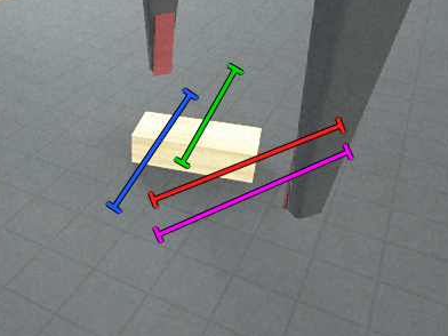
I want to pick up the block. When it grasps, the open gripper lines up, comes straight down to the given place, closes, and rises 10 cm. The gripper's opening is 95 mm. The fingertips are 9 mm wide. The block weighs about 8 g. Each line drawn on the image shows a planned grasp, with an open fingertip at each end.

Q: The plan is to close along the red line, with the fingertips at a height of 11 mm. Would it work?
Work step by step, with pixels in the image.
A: Open fingertips: (153, 199) and (340, 125)
Way in: clear.
The fingers overlap it by 3 mm from their tips.
They only catch its edge, so the first finger pushes it aside.
Answer: No
